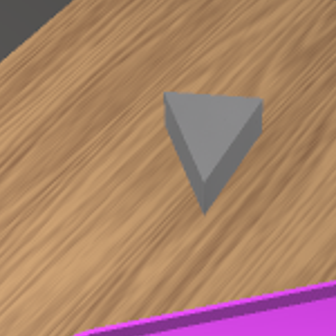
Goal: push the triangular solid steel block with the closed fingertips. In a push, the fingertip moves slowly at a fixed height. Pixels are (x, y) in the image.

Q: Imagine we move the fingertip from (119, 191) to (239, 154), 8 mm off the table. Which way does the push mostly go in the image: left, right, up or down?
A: right

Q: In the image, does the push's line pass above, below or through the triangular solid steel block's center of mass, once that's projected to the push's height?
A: Below it

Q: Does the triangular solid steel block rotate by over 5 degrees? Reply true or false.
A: true
